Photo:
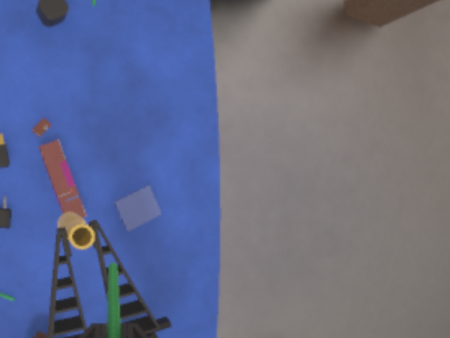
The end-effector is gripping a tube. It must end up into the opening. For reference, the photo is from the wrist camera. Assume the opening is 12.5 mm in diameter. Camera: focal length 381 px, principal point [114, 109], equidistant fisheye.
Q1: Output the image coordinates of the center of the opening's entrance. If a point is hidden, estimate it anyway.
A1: [82, 236]

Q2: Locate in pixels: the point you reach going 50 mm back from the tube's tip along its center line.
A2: [113, 296]

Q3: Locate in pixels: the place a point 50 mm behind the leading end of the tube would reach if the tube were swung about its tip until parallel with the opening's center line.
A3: [134, 286]

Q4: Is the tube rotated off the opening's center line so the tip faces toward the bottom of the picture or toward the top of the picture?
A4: up

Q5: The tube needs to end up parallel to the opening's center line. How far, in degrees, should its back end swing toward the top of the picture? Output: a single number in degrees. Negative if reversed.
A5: 5

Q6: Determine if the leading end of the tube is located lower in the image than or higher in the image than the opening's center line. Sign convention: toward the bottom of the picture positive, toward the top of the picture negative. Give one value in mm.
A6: 17.3

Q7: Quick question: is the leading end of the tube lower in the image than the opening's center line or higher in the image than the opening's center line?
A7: lower

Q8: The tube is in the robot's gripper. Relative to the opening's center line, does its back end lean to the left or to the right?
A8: left

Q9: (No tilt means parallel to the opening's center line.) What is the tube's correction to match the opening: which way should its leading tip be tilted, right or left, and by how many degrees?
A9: Left, 12 degrees
